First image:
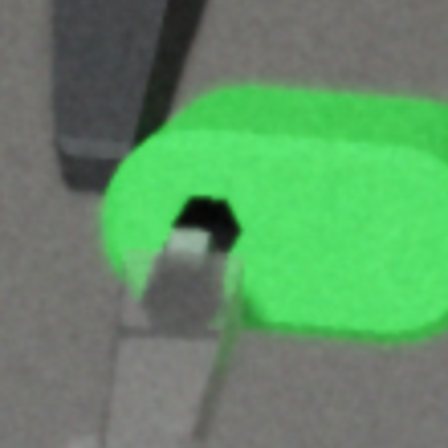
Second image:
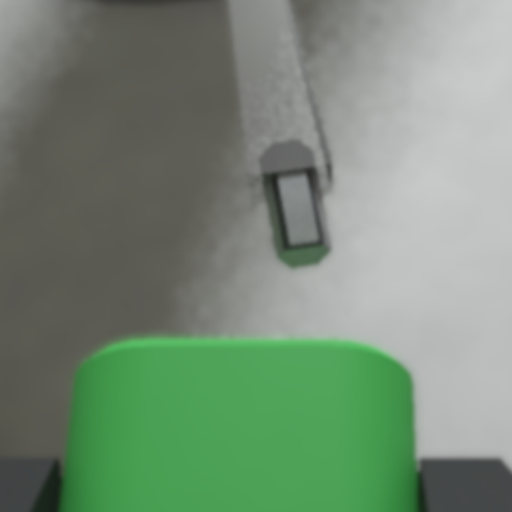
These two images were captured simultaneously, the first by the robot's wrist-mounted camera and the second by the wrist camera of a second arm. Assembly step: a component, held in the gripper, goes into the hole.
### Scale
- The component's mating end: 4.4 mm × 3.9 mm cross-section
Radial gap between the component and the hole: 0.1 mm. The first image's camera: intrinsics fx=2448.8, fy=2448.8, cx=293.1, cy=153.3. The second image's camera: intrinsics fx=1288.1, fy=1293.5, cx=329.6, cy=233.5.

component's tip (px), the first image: (189, 261)
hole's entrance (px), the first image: (207, 227)
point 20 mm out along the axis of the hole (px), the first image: (126, 314)
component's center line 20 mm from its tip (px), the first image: (167, 359)
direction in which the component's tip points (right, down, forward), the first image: [0.01, -0.20, 0.98]
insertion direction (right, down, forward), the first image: [0.19, -0.21, 0.96]
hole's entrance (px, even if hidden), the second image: (318, 369)
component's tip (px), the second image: (304, 255)
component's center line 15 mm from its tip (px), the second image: (275, 100)
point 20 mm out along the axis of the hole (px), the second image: (319, 146)
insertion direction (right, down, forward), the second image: [0.00, 0.85, -0.53]
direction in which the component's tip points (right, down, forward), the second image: [0.17, 0.84, -0.51]
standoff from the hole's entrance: 9.5 mm
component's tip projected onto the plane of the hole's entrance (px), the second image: (303, 367)
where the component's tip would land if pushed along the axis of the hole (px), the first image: (224, 223)
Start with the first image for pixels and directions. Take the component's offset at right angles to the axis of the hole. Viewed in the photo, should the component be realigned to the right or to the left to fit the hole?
Left
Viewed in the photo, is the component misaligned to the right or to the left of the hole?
Right
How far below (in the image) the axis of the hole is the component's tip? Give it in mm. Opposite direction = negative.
-0.3
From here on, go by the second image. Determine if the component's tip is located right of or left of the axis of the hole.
left
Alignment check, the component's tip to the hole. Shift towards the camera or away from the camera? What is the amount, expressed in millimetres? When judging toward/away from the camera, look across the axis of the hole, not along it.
0.4 mm away
